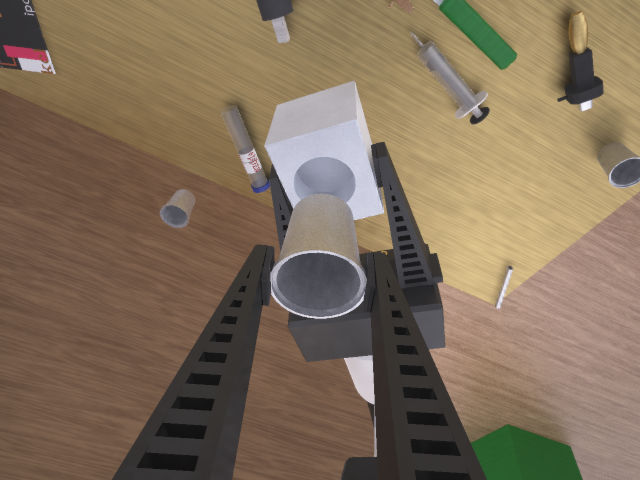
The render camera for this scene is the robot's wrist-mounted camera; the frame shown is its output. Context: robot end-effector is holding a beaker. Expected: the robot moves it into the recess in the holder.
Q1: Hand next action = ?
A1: It's lined up and straight, so slide it straight in.
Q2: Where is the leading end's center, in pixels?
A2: (322, 219)
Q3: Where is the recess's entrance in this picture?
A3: (324, 184)
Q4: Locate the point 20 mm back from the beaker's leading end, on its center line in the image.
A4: (320, 251)
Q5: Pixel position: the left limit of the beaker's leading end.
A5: (291, 217)
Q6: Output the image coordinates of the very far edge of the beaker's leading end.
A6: (320, 242)
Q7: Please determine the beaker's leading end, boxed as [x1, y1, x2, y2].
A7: [291, 193, 353, 242]
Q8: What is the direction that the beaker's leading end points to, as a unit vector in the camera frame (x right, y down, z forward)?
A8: [0.04, -0.65, 0.76]
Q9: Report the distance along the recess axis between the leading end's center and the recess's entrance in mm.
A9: 26.4 mm
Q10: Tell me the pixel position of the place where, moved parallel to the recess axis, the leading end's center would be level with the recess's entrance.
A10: (324, 184)
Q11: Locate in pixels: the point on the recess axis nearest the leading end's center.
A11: (322, 219)
